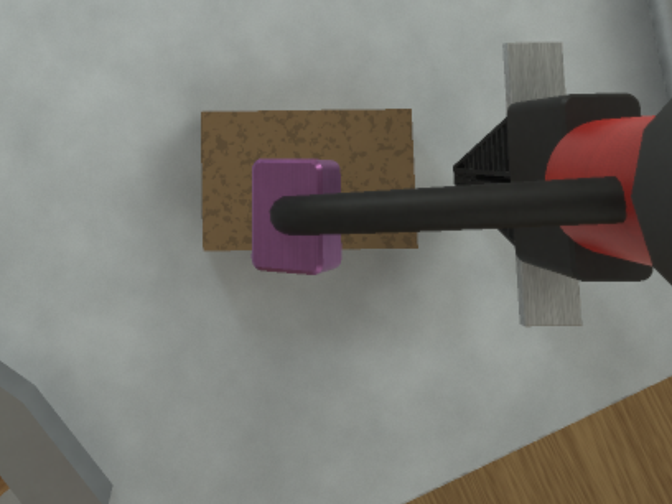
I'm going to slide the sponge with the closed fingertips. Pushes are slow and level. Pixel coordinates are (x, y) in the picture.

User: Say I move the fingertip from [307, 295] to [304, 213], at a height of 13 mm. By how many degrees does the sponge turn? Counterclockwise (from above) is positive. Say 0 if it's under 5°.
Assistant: 0
